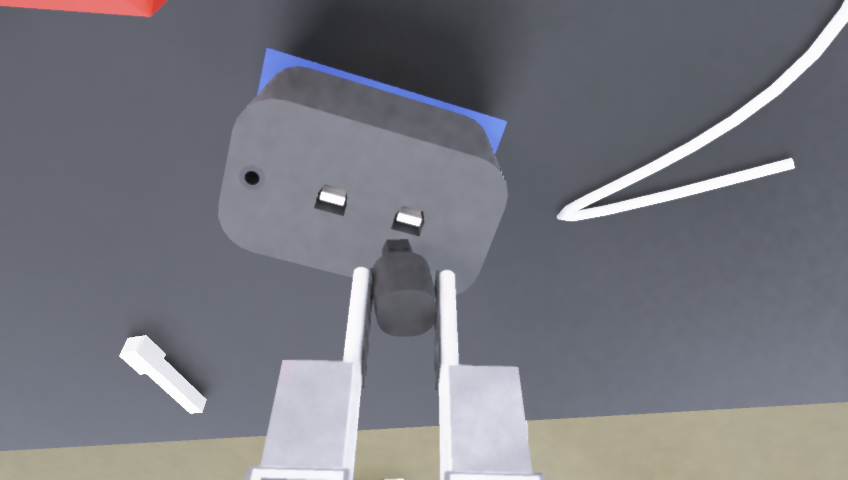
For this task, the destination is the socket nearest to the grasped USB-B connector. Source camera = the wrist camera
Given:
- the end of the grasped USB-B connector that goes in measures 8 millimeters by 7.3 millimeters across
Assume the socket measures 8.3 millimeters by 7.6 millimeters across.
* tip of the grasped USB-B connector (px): (396, 251)
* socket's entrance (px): (409, 220)
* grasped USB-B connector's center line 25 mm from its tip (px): (405, 302)
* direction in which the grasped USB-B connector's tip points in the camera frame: [-0.11, -0.46, 0.88]
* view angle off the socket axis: 24.3°

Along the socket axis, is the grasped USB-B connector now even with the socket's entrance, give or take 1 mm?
no
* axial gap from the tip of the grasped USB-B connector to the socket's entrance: 8 mm
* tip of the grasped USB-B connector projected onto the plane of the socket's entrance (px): (397, 237)

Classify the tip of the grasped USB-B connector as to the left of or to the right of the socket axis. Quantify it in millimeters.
left, 3 mm

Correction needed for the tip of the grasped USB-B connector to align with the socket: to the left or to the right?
right

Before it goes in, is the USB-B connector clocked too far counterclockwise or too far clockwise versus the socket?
counterclockwise

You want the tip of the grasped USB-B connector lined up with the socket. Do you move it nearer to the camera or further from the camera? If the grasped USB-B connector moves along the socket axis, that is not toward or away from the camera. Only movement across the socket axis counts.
nearer

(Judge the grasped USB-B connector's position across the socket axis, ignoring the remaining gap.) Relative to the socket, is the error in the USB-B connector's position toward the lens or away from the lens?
Away from the lens

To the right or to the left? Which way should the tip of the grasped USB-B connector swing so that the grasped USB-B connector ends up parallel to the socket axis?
right

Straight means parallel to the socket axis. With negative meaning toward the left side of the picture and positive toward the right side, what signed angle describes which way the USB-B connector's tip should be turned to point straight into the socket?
+4.9°

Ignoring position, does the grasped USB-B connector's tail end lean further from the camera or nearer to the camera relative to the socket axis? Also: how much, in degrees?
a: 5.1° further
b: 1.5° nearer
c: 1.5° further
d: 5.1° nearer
c

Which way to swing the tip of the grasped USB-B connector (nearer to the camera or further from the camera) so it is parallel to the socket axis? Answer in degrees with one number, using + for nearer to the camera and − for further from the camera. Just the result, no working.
-1.5
